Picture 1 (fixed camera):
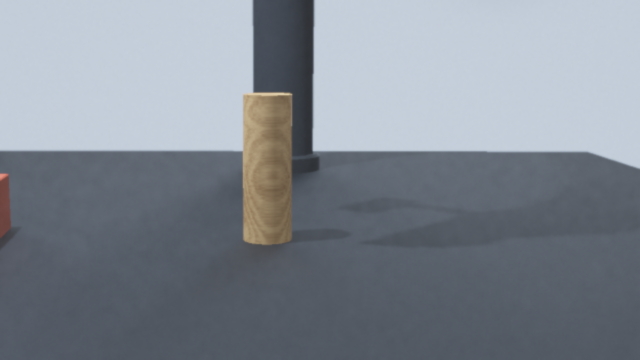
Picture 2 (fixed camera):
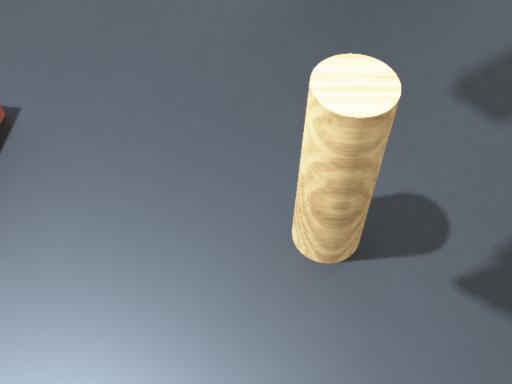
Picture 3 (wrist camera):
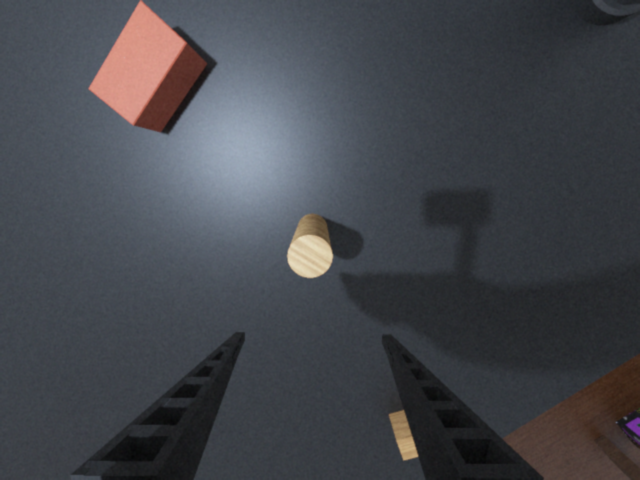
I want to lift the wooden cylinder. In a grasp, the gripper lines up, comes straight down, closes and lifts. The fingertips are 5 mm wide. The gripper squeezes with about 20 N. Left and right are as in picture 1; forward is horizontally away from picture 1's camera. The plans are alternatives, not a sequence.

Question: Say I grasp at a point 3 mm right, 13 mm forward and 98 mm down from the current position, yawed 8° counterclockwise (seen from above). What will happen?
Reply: A finger catches its edge, and pushes it aside.

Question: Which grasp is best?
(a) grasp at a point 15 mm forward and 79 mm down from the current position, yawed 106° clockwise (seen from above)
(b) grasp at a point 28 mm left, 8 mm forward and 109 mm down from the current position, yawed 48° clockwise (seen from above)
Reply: (b)

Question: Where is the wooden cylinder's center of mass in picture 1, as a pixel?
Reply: (267, 167)
